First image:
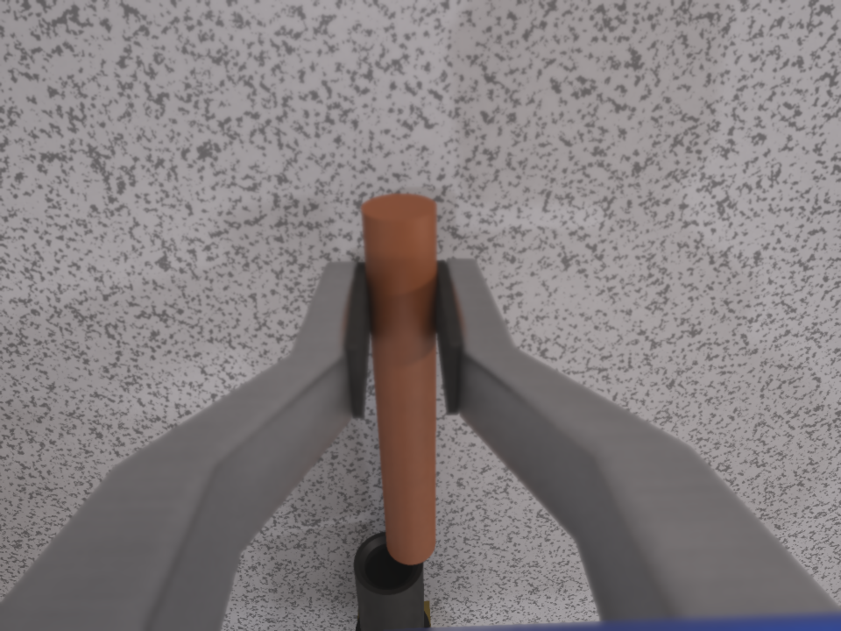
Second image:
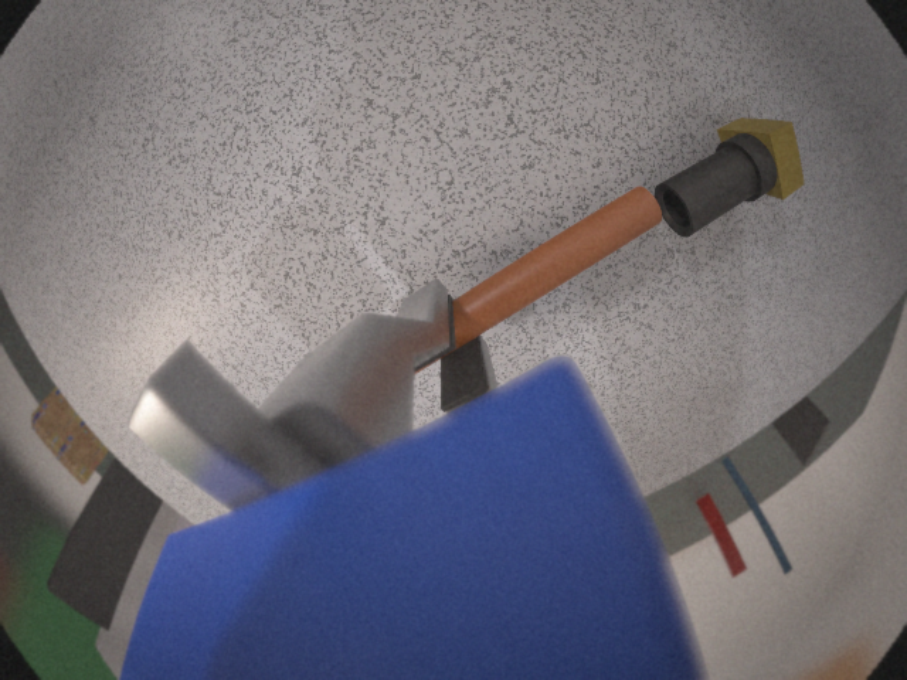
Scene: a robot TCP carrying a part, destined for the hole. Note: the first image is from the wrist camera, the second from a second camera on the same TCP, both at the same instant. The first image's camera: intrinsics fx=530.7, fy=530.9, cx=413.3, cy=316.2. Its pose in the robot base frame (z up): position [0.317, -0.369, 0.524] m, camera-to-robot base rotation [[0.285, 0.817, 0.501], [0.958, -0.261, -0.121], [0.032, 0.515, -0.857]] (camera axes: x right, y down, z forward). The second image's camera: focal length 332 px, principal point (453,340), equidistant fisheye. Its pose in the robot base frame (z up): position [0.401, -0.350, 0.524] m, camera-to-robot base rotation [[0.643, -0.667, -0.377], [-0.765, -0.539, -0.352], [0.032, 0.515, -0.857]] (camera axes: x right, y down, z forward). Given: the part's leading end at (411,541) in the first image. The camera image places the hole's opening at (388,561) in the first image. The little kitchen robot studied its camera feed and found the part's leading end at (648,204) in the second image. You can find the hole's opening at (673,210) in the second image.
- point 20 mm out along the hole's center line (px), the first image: (385,511)
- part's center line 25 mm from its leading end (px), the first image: (408,476)
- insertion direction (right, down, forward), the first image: [0.01, 0.86, 0.52]
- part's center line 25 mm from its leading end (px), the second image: (583,244)
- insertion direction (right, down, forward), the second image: [0.83, -0.49, -0.27]
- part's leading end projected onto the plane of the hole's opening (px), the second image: (667,193)
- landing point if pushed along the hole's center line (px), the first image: (411,561)
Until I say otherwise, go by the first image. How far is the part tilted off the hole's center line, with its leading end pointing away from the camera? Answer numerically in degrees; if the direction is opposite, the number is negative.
1
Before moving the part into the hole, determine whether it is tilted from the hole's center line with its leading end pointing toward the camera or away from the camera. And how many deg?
1° away
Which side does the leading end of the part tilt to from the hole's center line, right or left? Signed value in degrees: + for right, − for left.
0
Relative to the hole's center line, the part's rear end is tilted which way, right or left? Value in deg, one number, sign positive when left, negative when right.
0
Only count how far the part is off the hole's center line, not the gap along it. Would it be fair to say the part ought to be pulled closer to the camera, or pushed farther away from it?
pushed
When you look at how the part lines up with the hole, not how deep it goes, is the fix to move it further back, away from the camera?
Yes
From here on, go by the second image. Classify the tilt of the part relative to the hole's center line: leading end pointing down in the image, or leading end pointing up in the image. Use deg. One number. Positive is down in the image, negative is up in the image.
-1
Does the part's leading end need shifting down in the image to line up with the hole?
yes
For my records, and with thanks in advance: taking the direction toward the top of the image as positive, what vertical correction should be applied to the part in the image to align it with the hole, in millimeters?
-5.4 mm
